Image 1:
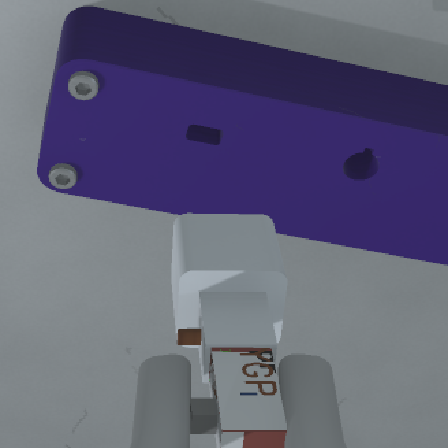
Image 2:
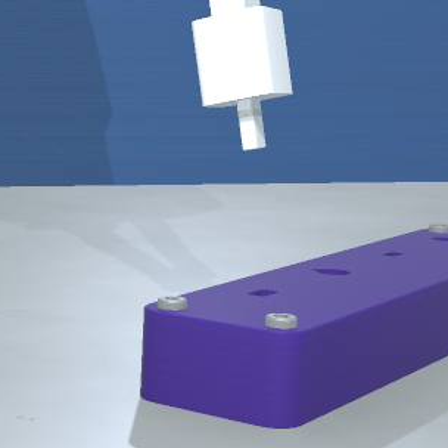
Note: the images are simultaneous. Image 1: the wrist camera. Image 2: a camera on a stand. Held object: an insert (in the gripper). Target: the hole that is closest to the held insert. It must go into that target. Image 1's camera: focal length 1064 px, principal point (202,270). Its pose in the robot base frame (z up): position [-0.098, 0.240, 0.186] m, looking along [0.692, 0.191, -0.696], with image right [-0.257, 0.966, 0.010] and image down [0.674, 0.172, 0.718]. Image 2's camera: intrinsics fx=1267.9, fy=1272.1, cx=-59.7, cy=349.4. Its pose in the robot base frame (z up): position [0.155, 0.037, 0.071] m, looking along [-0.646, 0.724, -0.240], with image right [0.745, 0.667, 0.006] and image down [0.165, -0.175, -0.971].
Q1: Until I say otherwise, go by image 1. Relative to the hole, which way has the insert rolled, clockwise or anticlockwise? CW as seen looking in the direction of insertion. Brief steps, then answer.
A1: Across its leading end, its midline runs from (199,220) to (234,221)
Matched to the hole, that would run from (199,217) to (233,224)
So it's rolled about 11° anticlockwise
=> anticlockwise
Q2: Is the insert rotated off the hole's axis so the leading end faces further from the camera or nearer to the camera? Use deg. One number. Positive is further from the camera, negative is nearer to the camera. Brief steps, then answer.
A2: If it were straight, the insert would be seen about 43° from end-on
It's seen about 31° from end-on
Its back end leans 43 - 31 = 12° nearer to the camera, so its leading end points further from the camera
=> 12
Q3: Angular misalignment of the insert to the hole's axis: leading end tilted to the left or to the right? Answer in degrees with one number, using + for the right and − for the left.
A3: -4
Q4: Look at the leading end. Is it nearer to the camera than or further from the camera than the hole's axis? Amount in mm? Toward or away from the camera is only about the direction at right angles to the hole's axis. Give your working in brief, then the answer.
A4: Image 1: leading end at (216,221), hole at (204,134)
Image 2: leading end at (254,148), hole at (262,292)
Let g be the gap along the axis, d the offset away from image 1's camera, and s the offset to the right in image 1
s ≈ 1.9 mm
In image 1 it looks 15.3 mm out along the axis: 0.62 g + 0.78 d - 0.01 s = 15.3
In image 2 it looks 29.6 mm out along the axis: 0.98 g - 0.04 d + 0.19 s = 29.6
Solving: g = 29.7 mm, d = -3.9 mm
=> 3.9 mm nearer
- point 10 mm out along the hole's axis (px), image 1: (205,167)
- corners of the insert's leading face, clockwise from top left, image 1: (199,213), (235,213), (233,229), (198,228)
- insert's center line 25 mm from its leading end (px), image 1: (229,302)
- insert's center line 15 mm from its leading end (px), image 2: (244,75)
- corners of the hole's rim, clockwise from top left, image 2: (245,294), (262,289), (279,291), (263,296)
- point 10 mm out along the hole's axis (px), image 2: (266,245)
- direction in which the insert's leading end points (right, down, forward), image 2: [0.16, 0.98, 0.09]
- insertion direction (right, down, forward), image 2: [-0.01, 0.97, 0.24]
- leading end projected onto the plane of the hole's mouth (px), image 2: (245,289)
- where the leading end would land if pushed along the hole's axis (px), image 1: (213,118)
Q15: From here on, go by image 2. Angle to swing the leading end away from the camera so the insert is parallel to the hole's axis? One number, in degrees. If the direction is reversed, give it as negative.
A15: 6
